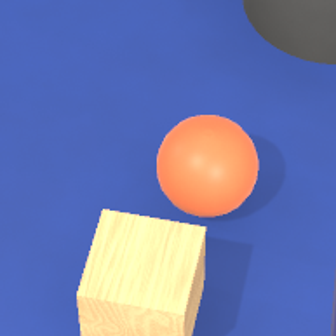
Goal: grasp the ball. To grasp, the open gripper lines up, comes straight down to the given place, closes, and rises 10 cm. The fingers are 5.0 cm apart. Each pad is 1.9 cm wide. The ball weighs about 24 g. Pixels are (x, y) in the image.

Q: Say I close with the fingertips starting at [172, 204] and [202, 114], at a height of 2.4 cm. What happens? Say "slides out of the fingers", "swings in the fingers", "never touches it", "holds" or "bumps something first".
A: holds
